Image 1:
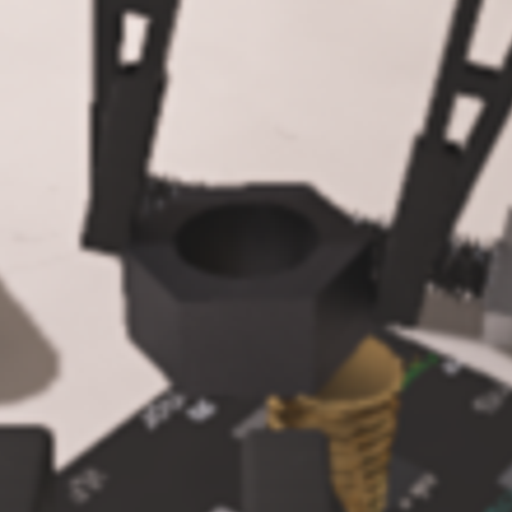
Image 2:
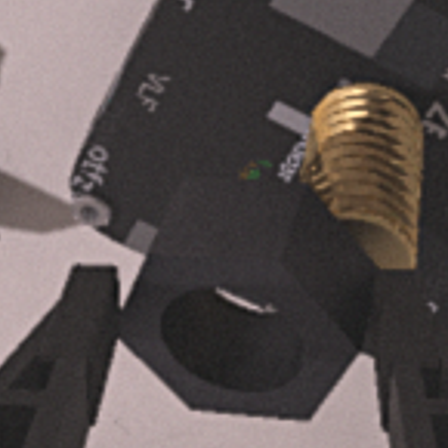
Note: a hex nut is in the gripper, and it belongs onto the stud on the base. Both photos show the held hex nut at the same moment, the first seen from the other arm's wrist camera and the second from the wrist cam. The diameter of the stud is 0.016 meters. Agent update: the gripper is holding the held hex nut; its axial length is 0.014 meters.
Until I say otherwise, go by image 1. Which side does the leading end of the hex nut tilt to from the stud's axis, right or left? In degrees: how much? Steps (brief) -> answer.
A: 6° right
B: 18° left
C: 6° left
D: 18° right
Leading end at [249, 336]
10 mm back along its center line: [247, 265]
If it were straight, that would be at [256, 266]
The difference has a component of 9.6 px left
At about 8.62 px/mm, that's 9.6 / 8.62 = 1.1 mm
Its rear end leans asin(1.1 / 10) = 6° that way, so its leading end points right
Answer: A
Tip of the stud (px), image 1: [337, 364]
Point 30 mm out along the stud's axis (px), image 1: [365, 146]
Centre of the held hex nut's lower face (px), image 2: [261, 261]
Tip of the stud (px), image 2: [351, 263]
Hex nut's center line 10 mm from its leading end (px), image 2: [239, 320]
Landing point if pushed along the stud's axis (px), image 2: [263, 251]
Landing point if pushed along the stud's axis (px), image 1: [248, 347]

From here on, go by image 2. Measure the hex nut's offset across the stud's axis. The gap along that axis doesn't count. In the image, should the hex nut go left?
No

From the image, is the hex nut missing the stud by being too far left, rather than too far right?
Yes

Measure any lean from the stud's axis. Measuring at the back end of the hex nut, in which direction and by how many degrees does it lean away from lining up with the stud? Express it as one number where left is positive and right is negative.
+6°
